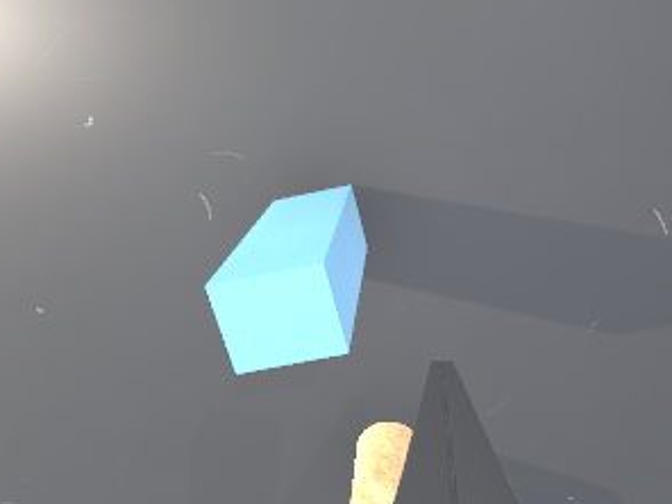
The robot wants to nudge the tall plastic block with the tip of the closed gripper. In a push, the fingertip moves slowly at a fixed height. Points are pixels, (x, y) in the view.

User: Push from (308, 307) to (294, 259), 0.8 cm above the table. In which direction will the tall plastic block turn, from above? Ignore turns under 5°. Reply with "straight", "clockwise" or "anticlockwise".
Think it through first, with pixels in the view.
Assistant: In the view, it goes mostly up.
The center of mass is at (304, 262). Projected to the push's height, it's at (318, 231).
The push's line passes left of the center of mass.
Pushing up, left of the center of mass, turns it clockwise.
Answer: clockwise
